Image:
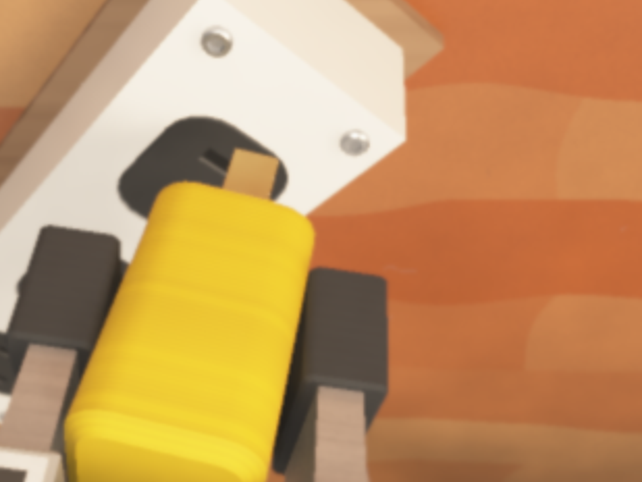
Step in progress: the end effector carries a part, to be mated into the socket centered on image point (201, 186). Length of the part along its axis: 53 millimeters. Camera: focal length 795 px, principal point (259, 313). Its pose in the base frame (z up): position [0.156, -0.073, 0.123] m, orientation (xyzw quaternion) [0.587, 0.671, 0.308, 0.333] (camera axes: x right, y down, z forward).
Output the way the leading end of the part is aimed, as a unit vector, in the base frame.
[0.07, 0.11, -0.99]
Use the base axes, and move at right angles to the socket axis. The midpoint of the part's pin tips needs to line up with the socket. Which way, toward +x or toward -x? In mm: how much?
+x, 12.0 mm
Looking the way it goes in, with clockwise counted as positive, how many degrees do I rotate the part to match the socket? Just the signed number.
+31
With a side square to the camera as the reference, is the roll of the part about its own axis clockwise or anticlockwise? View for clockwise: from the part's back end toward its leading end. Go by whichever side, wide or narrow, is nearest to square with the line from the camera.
anticlockwise
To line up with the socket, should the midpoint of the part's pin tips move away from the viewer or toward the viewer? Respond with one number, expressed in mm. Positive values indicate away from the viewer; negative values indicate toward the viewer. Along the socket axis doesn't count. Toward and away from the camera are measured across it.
12.5
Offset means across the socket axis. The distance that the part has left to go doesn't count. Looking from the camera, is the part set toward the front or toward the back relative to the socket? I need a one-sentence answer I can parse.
It is set toward the front.
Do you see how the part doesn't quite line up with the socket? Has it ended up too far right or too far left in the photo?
It's ended up too far right.
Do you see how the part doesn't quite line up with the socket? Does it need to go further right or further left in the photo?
It needs to go further left.
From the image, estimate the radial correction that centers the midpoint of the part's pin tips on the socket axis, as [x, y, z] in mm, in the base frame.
[12.0, -8.6, 0.0]
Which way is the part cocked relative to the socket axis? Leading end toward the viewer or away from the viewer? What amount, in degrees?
away, 4°
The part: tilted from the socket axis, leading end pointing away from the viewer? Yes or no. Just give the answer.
yes
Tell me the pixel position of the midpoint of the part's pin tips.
(251, 189)
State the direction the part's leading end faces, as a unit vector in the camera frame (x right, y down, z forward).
[0.18, -0.74, 0.64]
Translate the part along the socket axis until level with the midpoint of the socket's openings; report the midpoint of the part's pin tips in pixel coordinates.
(257, 138)
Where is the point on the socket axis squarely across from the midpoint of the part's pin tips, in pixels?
(192, 235)
